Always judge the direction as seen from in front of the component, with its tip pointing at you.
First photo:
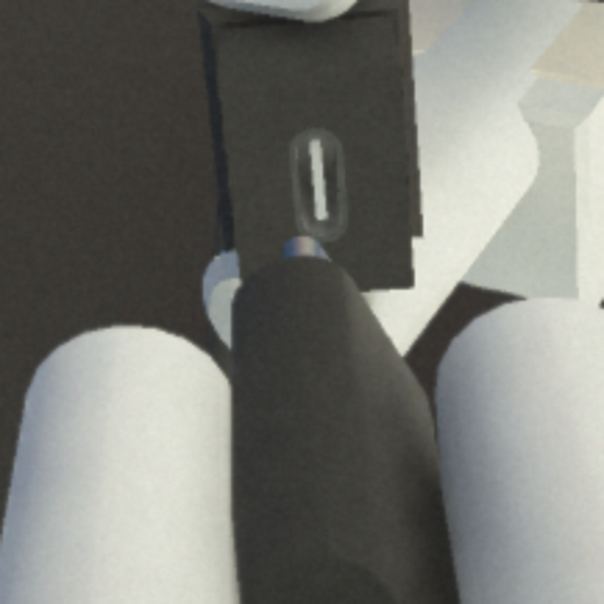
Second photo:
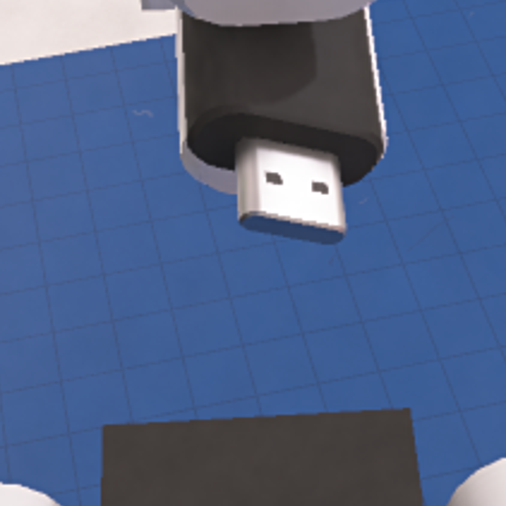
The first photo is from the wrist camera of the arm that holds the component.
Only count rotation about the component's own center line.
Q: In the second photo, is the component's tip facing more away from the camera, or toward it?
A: Toward

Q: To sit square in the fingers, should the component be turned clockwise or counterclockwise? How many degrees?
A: 24 deg counterclockwise
